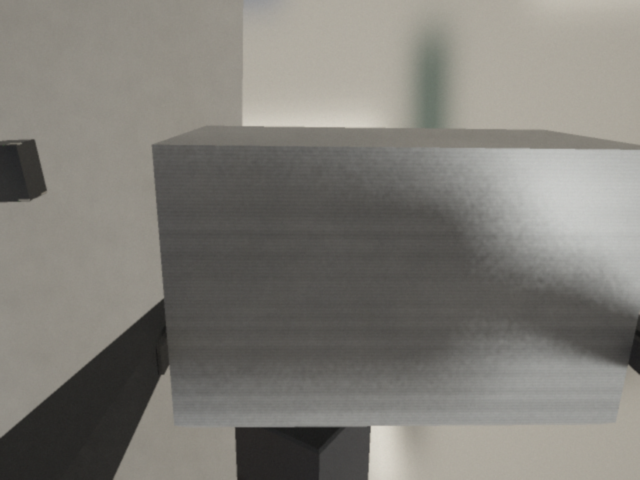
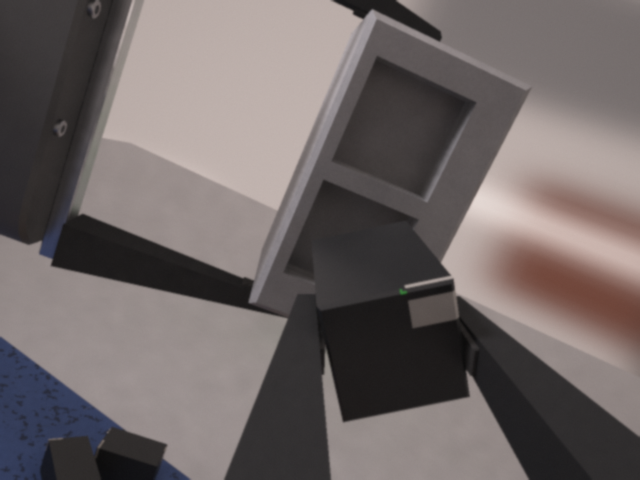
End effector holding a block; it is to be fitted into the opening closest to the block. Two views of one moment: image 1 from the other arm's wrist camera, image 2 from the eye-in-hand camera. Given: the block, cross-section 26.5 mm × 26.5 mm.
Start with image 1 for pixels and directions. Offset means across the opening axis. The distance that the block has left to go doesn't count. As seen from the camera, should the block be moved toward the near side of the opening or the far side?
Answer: near
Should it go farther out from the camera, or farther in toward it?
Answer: Farther in toward the camera, 5 mm.
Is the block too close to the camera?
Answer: No.
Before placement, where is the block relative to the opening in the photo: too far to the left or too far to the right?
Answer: It's too far to the left.
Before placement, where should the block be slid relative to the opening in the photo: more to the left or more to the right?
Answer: It should be slid more to the right.
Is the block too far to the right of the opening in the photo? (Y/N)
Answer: N
